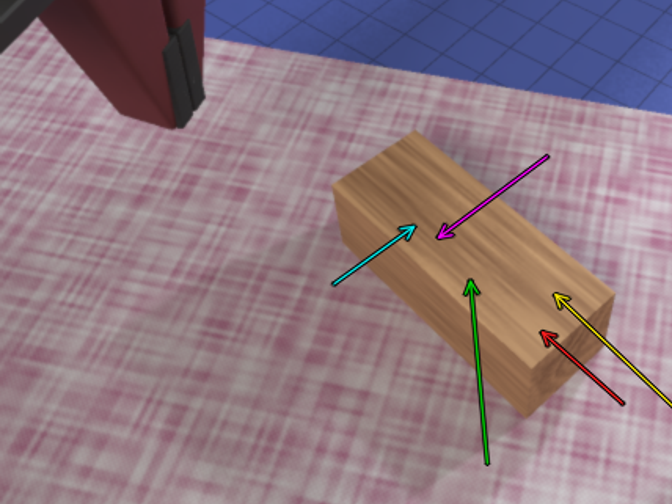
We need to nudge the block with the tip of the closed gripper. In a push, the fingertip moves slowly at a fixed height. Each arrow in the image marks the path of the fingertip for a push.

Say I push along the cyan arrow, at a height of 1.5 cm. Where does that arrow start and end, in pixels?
From (333, 284) to (413, 226)

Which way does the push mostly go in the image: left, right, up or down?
right

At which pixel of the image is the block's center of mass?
(467, 265)

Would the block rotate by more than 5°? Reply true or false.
true
